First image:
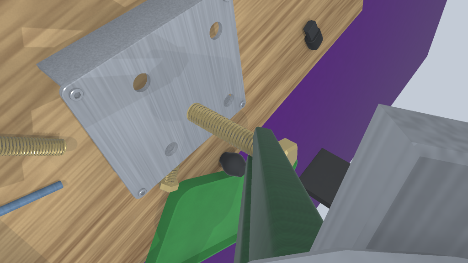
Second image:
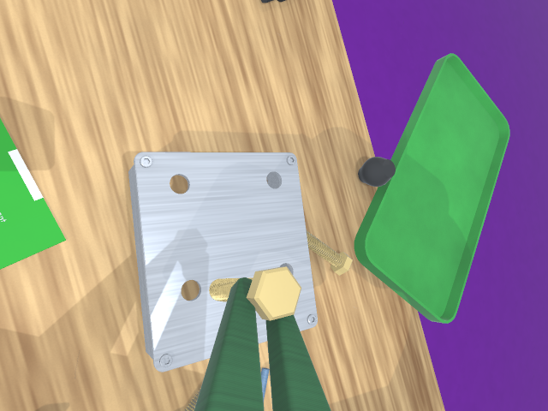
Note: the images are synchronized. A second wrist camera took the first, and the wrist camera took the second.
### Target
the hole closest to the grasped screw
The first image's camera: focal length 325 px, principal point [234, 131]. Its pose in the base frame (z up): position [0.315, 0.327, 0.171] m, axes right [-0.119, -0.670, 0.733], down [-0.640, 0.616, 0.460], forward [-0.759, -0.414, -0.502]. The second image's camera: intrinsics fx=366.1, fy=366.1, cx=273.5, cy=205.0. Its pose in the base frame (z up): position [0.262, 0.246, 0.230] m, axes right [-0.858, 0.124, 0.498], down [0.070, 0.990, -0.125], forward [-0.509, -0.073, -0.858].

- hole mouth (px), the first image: [142, 82]
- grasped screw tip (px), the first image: [193, 111]
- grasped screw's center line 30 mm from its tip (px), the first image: [241, 137]
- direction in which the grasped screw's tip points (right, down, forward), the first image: [-0.77, -0.42, 0.48]
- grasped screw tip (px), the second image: [219, 289]
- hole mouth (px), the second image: [191, 290]
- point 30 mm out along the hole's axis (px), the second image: [210, 295]
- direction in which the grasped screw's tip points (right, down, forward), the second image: [-0.49, 0.18, 0.86]
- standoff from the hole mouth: 38 mm
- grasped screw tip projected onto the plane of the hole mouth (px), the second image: [192, 284]
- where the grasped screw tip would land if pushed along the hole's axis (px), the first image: [146, 81]
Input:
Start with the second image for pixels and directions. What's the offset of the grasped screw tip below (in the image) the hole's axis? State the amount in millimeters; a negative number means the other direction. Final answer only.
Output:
-3
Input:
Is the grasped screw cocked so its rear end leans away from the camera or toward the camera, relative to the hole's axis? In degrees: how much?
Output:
toward, 1°
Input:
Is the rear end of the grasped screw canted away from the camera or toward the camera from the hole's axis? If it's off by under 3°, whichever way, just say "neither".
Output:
neither
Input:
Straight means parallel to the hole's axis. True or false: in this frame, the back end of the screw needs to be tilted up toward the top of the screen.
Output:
False
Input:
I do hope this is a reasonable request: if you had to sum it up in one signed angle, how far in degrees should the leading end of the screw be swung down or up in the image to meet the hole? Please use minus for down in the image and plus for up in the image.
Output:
+3°
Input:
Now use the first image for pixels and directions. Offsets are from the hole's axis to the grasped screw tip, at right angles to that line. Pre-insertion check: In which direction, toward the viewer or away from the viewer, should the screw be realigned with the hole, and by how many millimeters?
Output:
Toward the viewer, 2 mm
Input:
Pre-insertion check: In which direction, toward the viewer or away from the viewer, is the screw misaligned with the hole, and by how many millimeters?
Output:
Away from the viewer, 2 mm
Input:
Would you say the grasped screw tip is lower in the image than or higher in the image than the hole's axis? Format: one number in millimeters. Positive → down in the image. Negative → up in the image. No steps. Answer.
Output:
-2
